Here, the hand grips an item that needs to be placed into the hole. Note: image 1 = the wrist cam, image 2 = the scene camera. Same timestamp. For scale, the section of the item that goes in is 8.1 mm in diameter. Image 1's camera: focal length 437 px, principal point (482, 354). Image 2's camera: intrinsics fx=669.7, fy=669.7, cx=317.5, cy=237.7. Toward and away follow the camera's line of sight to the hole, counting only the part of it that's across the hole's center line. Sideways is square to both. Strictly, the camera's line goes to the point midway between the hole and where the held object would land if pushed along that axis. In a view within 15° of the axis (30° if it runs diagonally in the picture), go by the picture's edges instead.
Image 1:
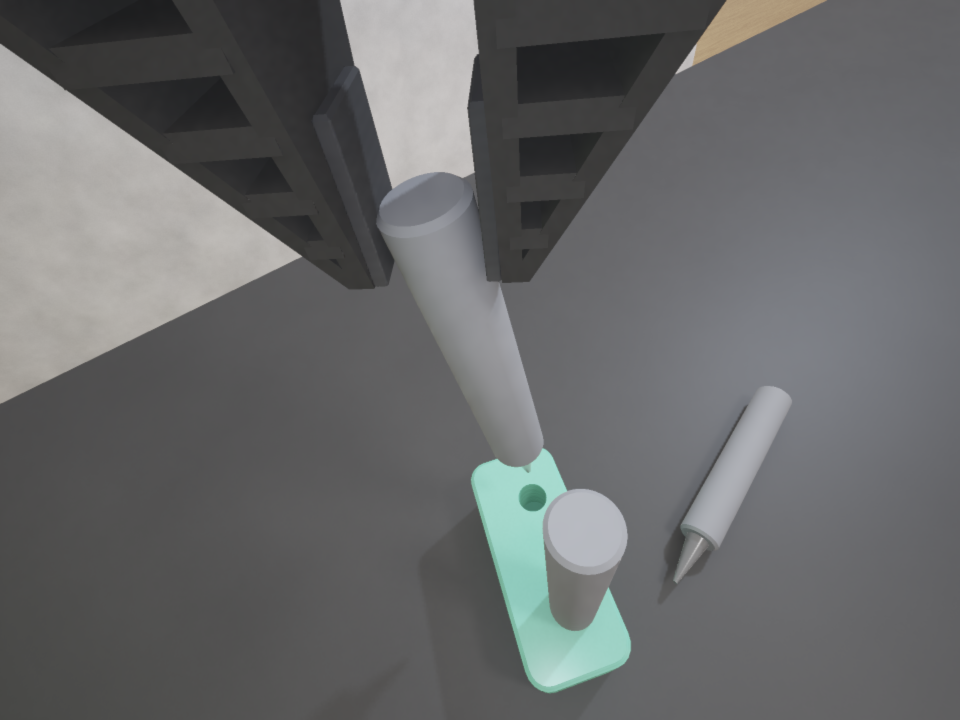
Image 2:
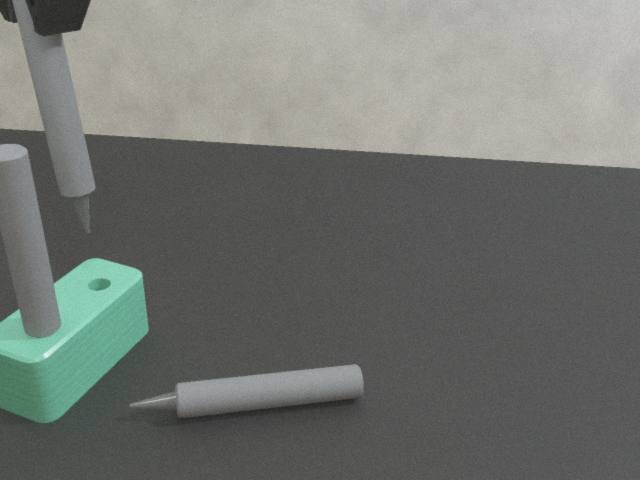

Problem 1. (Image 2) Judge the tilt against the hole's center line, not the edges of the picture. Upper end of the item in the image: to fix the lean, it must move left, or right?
right
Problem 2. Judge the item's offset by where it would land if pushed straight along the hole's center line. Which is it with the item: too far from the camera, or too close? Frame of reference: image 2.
Too close to the camera, 0.7 mm.
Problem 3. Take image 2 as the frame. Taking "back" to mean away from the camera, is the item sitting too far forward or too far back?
too far forward
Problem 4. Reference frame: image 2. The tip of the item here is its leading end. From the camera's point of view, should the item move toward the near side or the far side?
Toward the far side.
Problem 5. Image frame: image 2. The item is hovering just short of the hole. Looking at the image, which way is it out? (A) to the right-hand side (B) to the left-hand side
B
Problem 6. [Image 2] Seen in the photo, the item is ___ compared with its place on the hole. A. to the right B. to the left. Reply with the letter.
B
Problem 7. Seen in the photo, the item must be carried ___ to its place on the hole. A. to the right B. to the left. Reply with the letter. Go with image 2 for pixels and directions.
A
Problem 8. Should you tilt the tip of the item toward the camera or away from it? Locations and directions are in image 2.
away
